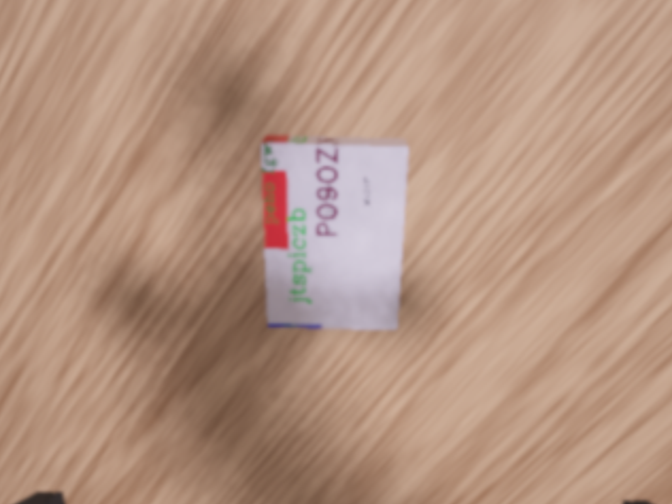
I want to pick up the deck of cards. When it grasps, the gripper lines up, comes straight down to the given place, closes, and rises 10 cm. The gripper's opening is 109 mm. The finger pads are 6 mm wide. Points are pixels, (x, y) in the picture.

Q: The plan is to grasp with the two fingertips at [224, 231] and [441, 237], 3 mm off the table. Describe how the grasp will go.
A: It's held firmly, and lifts cleanly.
